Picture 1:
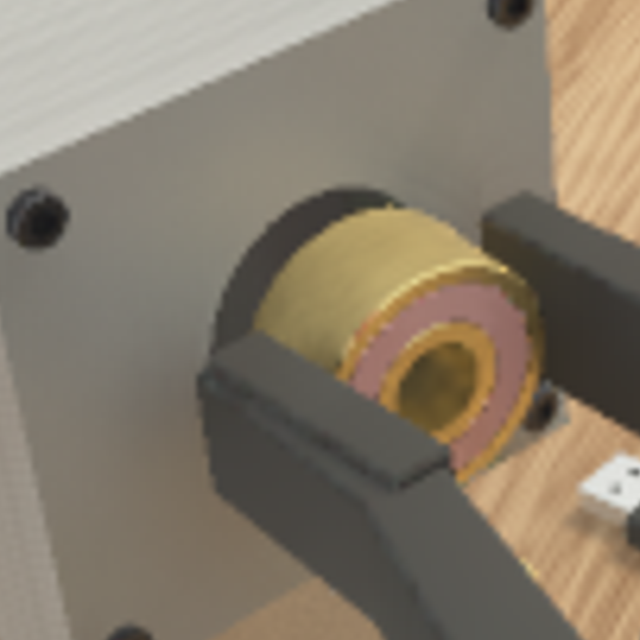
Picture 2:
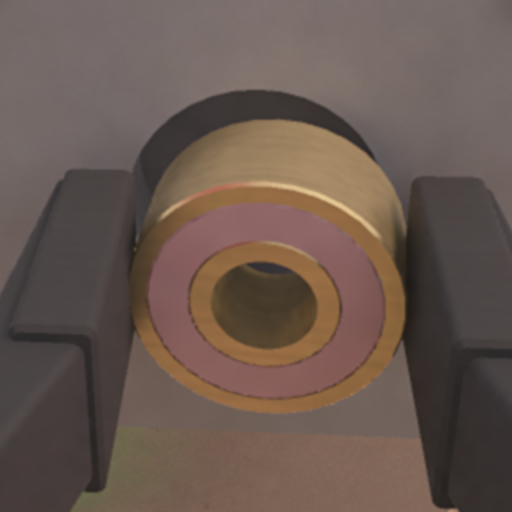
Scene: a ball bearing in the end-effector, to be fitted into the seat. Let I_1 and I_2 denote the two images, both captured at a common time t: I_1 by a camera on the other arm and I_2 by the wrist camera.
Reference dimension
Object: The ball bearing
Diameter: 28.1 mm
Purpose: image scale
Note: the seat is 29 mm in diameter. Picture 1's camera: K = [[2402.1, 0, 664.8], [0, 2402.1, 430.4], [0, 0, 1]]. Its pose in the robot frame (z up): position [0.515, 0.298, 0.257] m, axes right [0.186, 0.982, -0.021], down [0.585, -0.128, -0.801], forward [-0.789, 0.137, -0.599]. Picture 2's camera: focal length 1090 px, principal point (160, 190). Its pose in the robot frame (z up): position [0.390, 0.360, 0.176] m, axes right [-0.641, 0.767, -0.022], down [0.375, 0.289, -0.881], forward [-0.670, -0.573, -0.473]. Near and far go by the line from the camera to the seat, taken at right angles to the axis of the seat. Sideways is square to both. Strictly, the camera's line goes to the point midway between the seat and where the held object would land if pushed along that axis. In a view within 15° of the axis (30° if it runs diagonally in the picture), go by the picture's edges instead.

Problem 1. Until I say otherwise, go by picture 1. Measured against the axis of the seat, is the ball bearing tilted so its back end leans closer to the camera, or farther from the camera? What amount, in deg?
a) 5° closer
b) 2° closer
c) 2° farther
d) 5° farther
b
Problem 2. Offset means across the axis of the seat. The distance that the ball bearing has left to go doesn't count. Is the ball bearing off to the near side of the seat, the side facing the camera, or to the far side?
far
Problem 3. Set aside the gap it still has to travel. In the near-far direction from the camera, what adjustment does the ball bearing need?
Move it nearer the camera.
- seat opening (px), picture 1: (322, 316)
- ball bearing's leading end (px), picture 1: (360, 330)
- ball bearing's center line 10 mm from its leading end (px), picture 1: (416, 372)
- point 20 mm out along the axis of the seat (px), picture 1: (449, 391)
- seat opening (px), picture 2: (255, 208)
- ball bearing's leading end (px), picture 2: (275, 234)
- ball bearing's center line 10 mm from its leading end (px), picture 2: (267, 285)
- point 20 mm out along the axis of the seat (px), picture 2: (252, 309)
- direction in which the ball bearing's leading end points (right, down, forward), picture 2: [0.17, -0.49, 0.85]
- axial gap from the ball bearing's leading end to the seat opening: 3 mm
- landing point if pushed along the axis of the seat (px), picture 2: (274, 220)
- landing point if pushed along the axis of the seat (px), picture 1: (341, 318)
